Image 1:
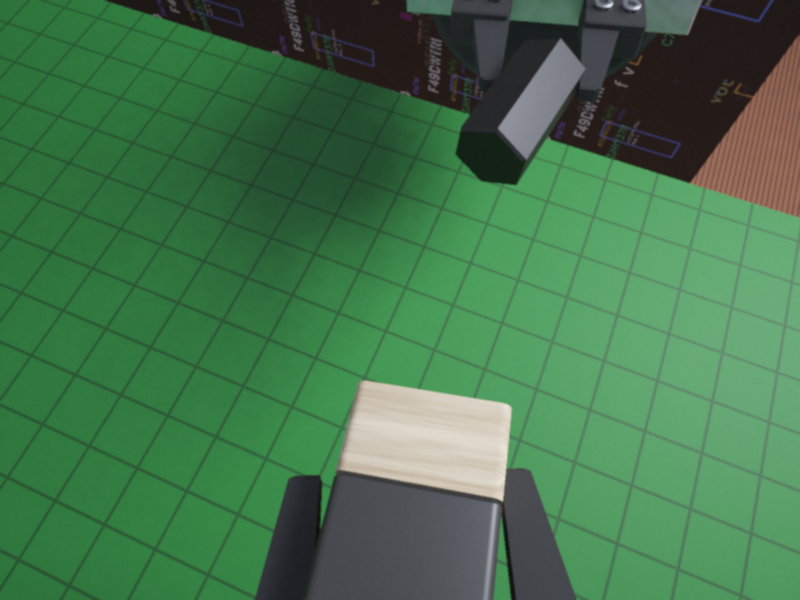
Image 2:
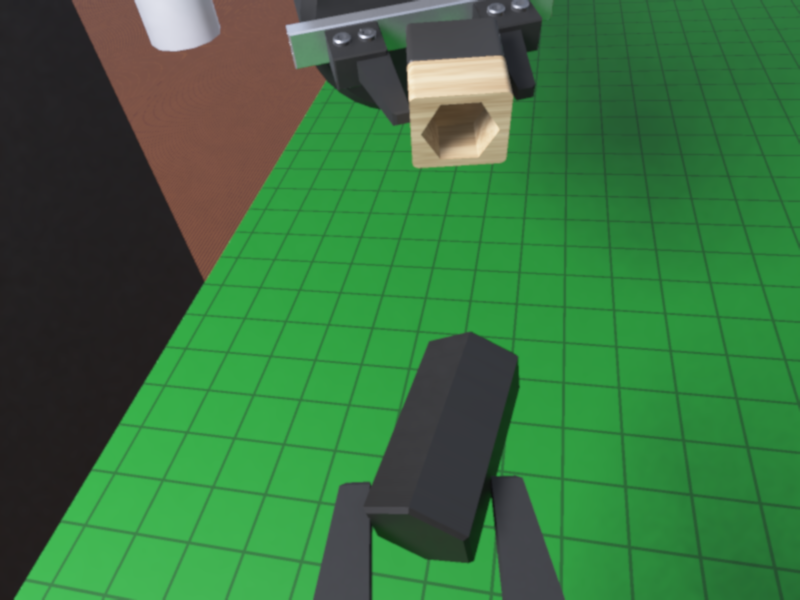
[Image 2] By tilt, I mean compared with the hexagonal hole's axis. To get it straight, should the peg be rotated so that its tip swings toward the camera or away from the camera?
Toward the camera
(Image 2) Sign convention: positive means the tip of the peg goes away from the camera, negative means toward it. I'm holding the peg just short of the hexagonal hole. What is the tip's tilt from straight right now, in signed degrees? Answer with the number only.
8.3
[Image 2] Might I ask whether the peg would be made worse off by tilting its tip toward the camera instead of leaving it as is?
No
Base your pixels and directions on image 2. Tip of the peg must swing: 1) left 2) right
1
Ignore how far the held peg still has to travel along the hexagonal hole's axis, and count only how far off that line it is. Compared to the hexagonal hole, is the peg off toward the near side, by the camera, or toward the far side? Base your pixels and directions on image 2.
Toward the near side, 0.7 mm.
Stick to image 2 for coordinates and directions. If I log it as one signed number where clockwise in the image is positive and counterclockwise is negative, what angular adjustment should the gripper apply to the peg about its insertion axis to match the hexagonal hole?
-22.1°
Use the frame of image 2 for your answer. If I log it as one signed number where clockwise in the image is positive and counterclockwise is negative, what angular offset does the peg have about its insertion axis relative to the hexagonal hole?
22.1°
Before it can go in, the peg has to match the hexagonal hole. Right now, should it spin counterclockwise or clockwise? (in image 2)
counterclockwise
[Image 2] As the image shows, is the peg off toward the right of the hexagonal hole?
No
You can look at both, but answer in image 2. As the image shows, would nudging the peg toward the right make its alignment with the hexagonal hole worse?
No
